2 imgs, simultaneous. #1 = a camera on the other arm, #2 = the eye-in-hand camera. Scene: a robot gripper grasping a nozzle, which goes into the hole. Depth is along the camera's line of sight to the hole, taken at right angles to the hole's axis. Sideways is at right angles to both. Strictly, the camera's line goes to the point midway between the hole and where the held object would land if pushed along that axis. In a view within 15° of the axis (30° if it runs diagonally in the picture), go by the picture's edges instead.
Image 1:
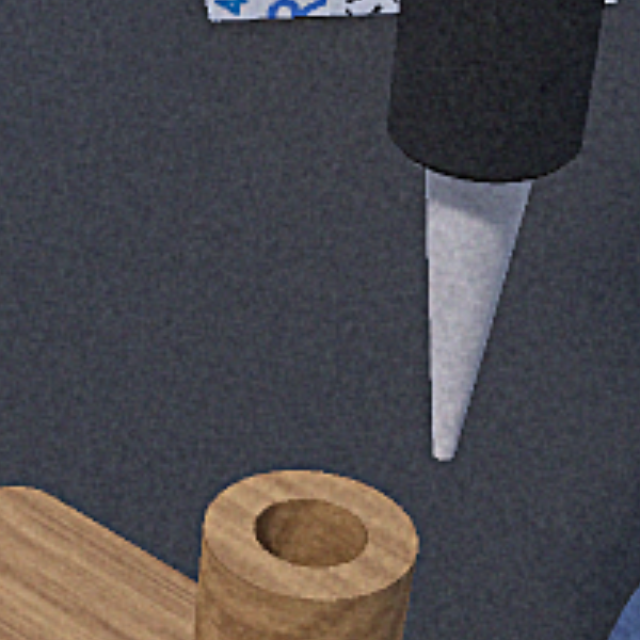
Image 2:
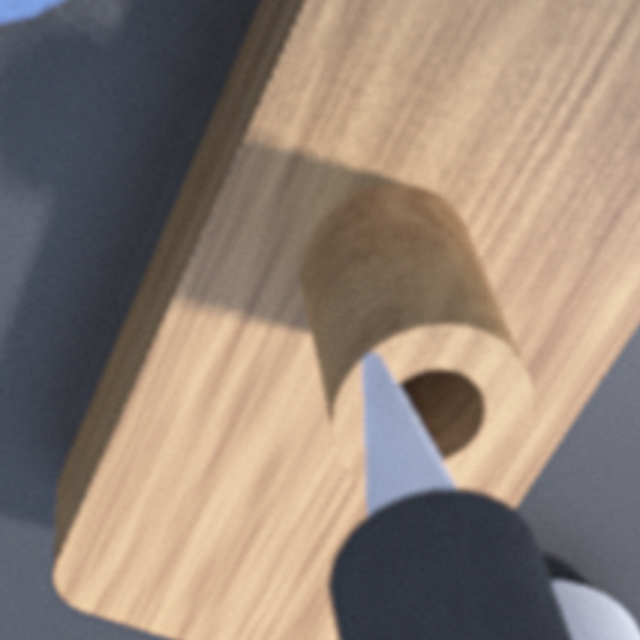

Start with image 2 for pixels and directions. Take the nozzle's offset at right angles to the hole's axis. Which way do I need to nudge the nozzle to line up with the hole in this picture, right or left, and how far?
Right, 4 mm

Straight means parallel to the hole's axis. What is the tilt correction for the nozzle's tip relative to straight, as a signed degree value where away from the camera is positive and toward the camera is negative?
+2°

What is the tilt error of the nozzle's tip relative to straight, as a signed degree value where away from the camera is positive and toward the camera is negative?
-2°

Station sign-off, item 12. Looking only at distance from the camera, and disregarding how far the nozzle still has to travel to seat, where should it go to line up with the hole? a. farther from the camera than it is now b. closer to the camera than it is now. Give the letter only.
a

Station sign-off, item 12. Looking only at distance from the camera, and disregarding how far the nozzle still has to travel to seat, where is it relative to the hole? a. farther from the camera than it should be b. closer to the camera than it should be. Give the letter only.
b
